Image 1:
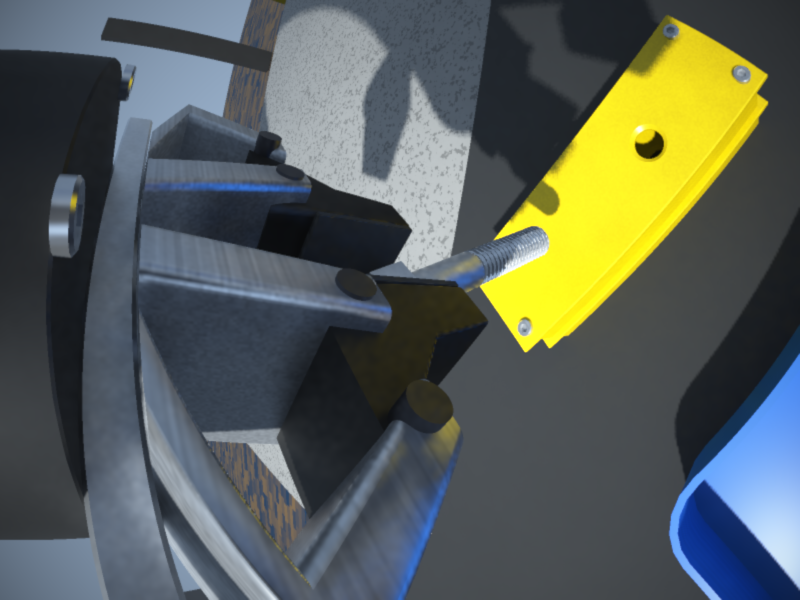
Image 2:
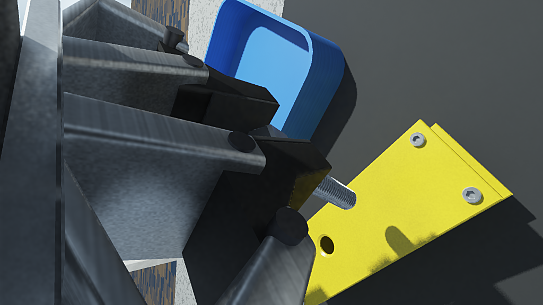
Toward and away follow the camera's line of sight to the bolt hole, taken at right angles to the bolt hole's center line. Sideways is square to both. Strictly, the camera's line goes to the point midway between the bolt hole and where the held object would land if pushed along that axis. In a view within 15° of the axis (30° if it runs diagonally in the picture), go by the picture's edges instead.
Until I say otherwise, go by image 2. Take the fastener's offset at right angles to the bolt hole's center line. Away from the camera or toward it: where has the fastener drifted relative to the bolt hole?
Toward it

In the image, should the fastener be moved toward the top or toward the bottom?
Bottom

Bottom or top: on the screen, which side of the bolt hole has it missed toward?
top

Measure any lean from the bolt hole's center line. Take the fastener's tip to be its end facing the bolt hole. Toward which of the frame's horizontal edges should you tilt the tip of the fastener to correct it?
Toward the top edge

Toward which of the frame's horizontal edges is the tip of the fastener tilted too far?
Toward the bottom edge

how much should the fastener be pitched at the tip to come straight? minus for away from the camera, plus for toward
+14°

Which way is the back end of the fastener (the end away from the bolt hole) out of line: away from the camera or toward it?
Toward it

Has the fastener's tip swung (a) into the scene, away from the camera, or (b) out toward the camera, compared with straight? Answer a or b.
a
